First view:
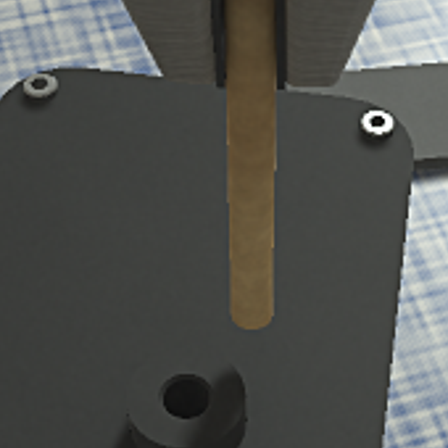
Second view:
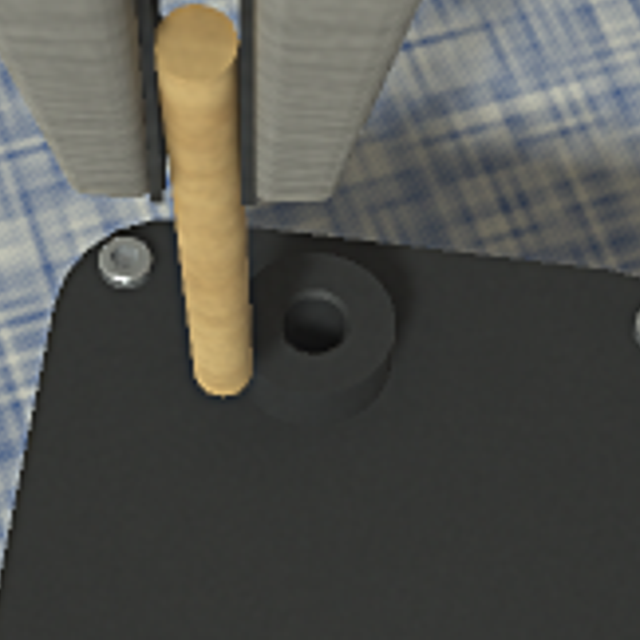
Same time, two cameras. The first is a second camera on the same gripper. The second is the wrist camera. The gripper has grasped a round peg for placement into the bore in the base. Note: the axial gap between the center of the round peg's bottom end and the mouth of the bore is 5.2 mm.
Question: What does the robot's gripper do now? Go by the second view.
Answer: Tilt the round peg's rear end 8 degrees further from the camera, pivoting on its tip. Move the round peg 0.0073 m to the right and 0.0076 m further from the camera. Then guide it straight in.

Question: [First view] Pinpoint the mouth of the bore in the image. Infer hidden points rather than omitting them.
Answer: (186, 396)

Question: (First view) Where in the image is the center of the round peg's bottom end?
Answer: (251, 314)

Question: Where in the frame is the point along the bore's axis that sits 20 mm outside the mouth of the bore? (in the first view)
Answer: (172, 284)

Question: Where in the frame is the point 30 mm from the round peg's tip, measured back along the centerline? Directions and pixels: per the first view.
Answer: (251, 79)

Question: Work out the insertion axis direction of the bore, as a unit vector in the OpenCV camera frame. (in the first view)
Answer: [-0.03, 0.49, 0.87]

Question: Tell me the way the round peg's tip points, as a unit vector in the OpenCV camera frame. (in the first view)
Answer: [-0.04, 0.60, 0.80]

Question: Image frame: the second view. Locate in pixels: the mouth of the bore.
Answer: (314, 322)

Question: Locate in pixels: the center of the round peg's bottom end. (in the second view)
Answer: (223, 368)

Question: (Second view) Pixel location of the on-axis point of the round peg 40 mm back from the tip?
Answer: (198, 68)

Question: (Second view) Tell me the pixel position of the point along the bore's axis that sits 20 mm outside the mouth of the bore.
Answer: (321, 163)

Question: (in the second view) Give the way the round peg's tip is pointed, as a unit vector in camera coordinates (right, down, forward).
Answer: [-0.01, 0.18, 0.98]

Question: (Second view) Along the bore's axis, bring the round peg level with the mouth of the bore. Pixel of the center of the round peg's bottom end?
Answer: (224, 403)

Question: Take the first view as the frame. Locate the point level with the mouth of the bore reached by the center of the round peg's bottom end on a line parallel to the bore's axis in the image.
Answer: (252, 341)
